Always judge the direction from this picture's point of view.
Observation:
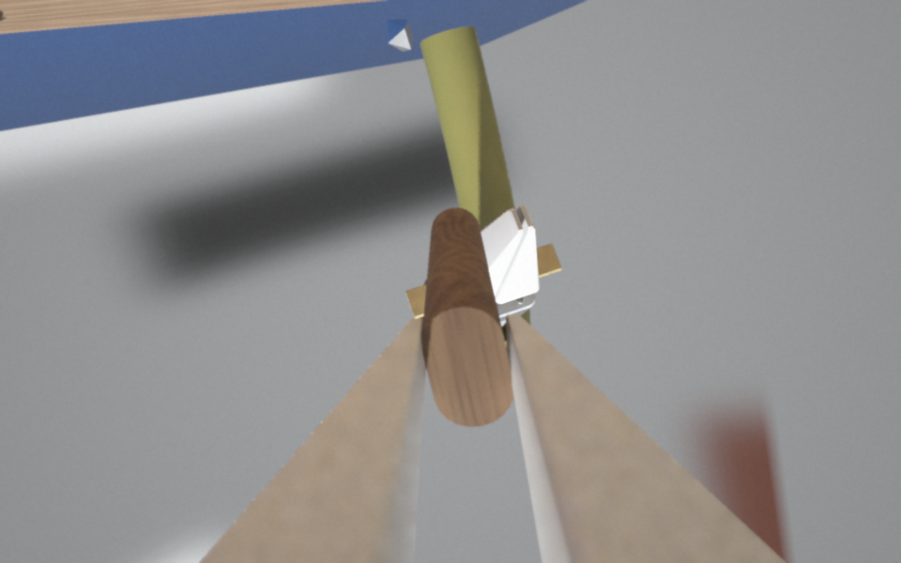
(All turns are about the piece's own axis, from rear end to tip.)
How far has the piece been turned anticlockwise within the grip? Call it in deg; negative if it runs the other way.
8.8
